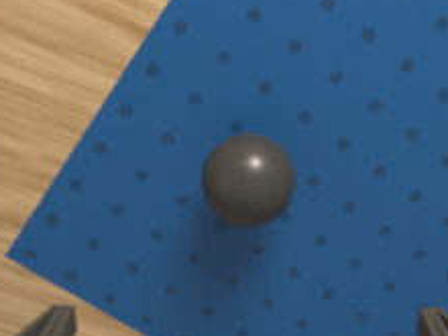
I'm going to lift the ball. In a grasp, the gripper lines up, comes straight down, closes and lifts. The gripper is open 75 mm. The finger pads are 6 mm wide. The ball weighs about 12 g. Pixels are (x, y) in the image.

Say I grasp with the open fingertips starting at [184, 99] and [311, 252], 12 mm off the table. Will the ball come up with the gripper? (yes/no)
yes
